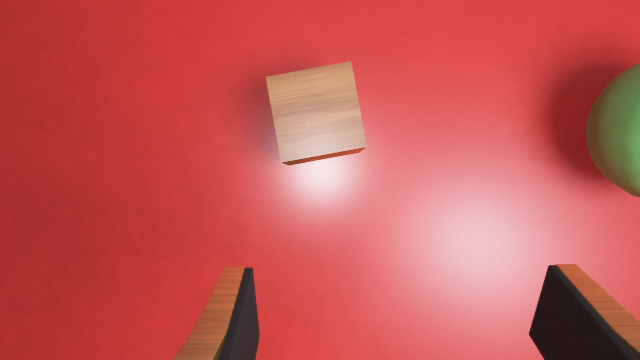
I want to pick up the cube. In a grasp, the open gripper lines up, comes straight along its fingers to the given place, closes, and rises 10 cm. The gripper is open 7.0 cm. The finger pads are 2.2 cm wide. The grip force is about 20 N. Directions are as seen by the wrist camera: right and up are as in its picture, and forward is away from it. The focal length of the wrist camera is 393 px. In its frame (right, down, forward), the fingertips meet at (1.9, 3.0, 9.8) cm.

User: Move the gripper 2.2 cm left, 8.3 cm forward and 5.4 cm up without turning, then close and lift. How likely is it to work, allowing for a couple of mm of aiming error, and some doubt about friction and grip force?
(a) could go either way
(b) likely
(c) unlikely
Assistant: a
